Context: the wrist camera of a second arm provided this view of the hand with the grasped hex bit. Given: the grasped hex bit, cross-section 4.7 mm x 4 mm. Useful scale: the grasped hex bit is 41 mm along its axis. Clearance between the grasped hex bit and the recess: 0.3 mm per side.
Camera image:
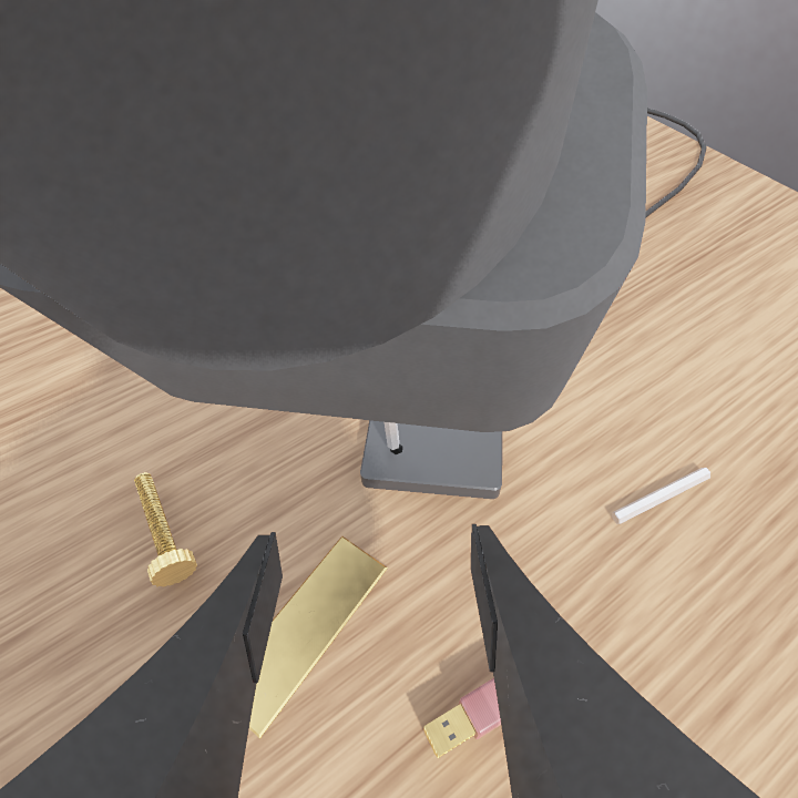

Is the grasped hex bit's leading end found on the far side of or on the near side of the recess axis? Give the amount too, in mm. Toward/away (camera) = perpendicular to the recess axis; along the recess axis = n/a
Far side, 1 mm
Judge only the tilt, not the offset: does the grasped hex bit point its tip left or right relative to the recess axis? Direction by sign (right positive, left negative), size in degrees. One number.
+2.1
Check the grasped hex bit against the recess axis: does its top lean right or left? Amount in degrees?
Left, 2.1°
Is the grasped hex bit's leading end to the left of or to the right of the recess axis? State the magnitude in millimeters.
Left, 1 mm
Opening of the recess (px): [396, 448]
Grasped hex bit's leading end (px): [393, 445]
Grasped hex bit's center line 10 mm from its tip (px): [391, 430]
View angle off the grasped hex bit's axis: 31.9°
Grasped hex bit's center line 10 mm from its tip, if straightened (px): [392, 429]
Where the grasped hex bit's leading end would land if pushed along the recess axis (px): [393, 447]
